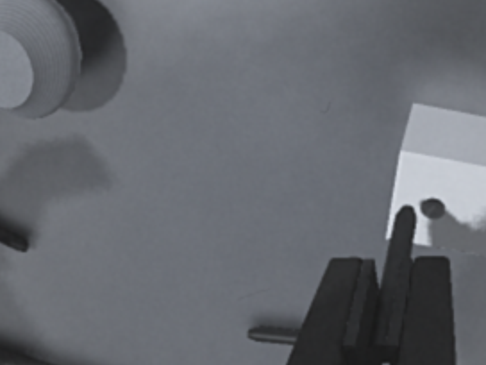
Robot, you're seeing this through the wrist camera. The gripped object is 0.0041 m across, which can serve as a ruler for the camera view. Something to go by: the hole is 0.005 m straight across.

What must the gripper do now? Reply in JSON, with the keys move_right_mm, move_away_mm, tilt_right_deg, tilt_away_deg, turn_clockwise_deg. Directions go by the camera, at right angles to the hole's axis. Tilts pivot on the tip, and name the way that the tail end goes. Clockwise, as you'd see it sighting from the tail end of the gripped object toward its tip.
{"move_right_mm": 4.6, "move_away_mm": 2.7, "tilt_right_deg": 0, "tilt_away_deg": 0, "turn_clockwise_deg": 0}
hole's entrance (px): [433, 208]
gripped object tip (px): [407, 210]
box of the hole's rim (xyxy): [420, 197, 446, 219]
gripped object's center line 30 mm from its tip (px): [385, 326]
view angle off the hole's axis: 34°
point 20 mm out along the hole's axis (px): [423, 275]
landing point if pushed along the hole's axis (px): [411, 192]
